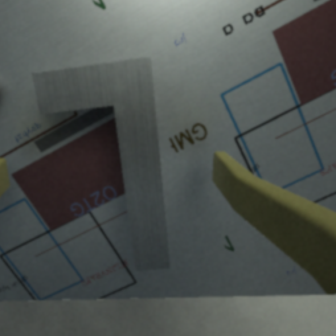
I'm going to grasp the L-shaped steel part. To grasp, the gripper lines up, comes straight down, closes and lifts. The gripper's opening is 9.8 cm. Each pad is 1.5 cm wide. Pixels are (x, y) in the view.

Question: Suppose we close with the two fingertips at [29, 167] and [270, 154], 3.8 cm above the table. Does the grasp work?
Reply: No
